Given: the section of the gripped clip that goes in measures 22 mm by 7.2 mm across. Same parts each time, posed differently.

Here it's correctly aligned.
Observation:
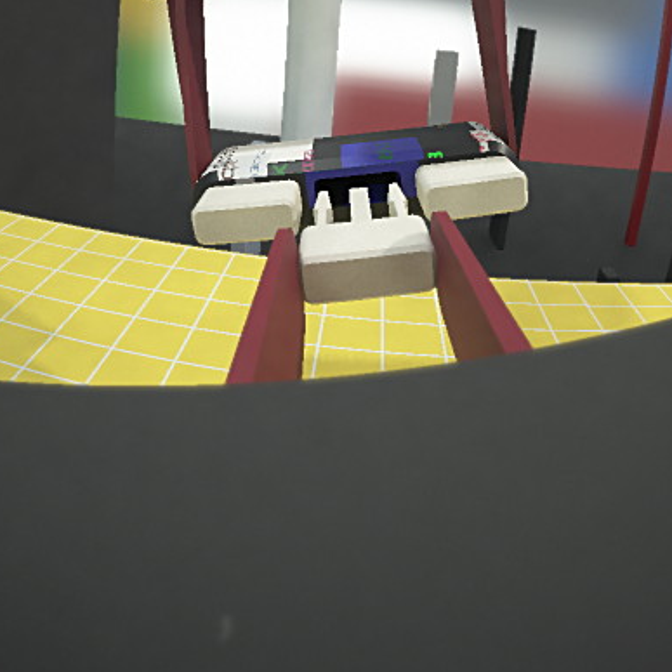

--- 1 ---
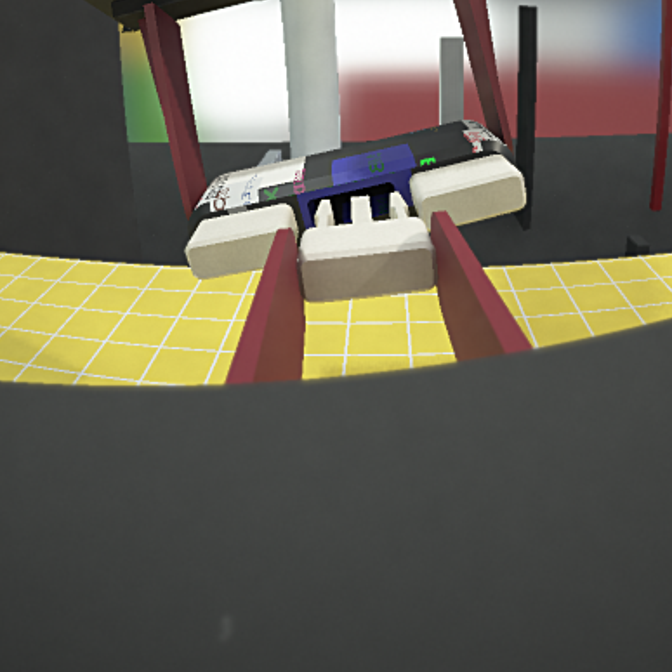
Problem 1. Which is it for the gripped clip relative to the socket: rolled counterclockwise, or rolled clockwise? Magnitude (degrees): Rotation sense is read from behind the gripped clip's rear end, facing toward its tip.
7° clockwise

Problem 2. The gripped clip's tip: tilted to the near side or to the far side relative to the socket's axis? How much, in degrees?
4° to the far side

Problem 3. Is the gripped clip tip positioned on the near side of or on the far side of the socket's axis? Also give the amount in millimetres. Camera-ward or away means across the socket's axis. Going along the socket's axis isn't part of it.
0 mm

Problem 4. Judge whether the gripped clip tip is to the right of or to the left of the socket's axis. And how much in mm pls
2 mm right
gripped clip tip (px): (361, 209)
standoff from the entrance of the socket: 4 mm

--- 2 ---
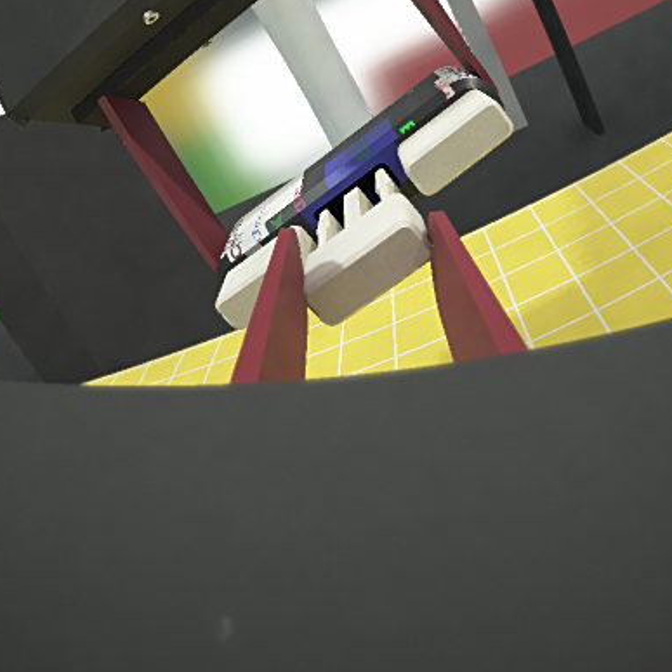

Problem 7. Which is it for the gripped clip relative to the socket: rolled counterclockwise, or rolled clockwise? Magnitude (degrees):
0°

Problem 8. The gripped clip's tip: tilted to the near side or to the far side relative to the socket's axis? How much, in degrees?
0°

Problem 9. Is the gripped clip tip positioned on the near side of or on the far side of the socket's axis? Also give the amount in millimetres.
0 mm

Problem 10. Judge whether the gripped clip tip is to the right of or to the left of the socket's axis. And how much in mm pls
1 mm right
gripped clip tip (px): (359, 201)
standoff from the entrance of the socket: 1 mm

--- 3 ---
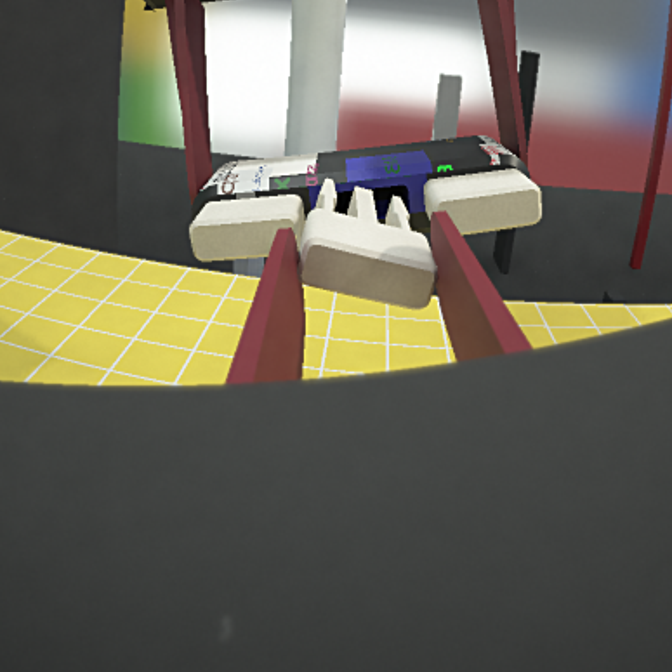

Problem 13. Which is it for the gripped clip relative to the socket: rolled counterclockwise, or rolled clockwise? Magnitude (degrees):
22° clockwise

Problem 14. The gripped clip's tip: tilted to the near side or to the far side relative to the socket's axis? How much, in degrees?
2° to the near side

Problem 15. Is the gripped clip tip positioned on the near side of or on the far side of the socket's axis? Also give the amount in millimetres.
2 mm to the near side

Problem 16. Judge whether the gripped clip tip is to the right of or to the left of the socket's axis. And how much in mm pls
1 mm left
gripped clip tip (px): (359, 200)
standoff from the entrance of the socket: 1 mm

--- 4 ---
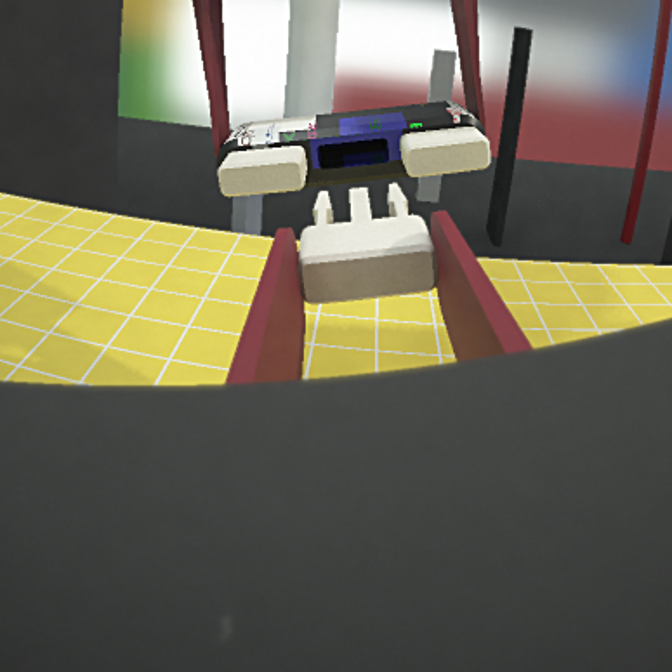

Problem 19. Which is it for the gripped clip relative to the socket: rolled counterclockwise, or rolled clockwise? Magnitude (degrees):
0°

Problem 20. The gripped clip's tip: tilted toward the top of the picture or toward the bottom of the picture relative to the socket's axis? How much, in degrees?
0°

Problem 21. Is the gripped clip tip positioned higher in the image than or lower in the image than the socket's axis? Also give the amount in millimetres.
0 mm

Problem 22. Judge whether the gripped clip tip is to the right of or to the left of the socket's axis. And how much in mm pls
0 mm
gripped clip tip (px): (359, 200)

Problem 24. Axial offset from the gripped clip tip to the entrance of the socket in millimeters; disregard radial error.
Hard to tell when looking along the axis: roughly 40 to 61 mm. A side view would help.

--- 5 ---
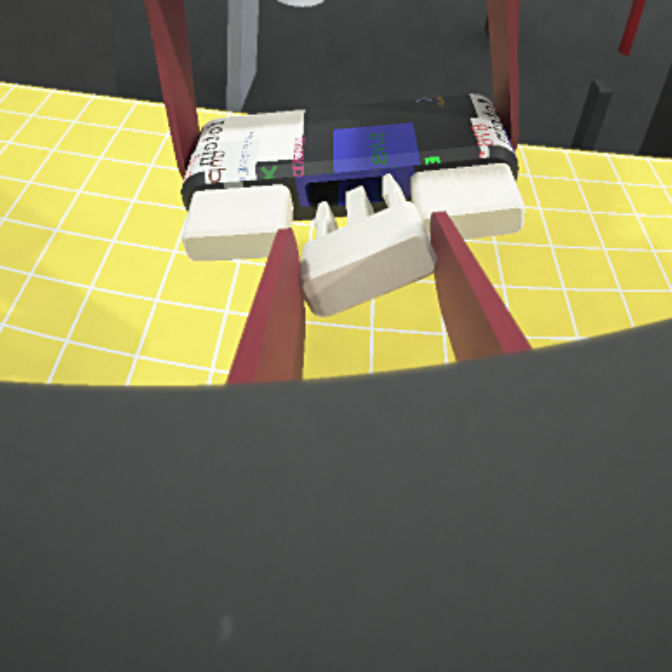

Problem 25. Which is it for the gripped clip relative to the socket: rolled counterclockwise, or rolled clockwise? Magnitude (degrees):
18° counterclockwise

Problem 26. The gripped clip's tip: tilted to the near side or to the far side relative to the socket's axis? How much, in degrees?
20° to the far side

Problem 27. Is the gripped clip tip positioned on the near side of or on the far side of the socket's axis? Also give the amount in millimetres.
0 mm

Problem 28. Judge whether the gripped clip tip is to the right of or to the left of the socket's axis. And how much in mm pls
2 mm right
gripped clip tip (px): (359, 200)
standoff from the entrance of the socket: 4 mm

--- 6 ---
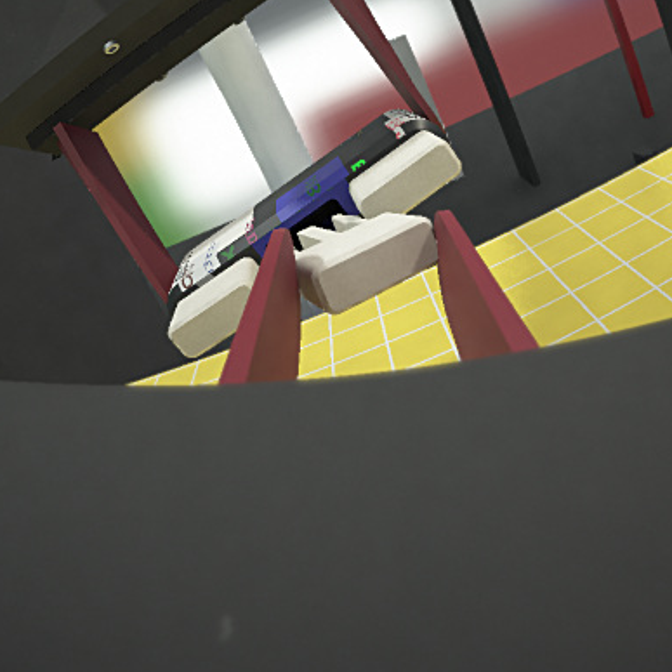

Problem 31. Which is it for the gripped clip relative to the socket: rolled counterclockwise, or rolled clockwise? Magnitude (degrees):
16° clockwise

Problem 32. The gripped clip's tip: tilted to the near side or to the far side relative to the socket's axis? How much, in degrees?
9° to the far side

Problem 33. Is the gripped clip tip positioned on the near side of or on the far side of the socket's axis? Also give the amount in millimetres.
0 mm

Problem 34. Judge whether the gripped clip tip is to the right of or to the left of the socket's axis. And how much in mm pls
0 mm
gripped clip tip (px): (309, 242)
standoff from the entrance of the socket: 6 mm

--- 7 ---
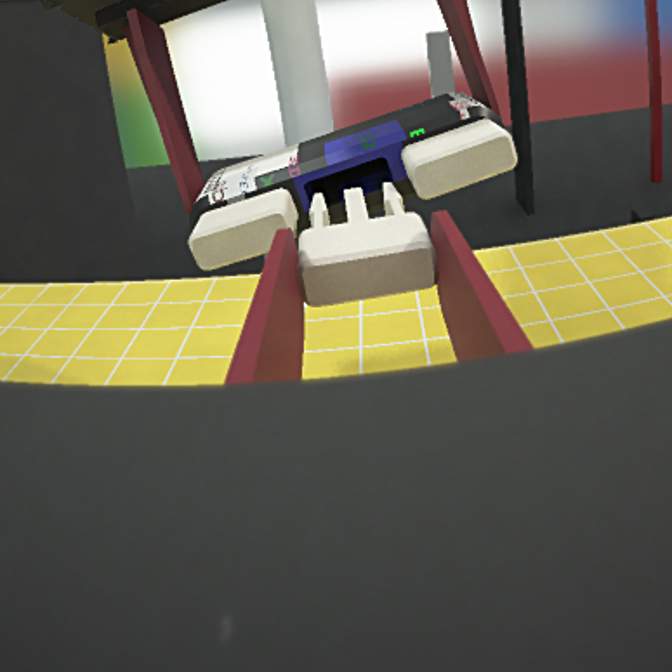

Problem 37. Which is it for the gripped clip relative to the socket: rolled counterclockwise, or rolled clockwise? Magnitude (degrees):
10° clockwise

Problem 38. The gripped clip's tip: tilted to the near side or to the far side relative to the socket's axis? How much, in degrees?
0°

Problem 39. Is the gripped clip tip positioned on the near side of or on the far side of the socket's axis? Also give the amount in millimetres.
2 mm to the far side

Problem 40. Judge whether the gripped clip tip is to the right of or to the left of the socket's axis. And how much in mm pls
1 mm right
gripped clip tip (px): (354, 201)
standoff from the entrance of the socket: 8 mm
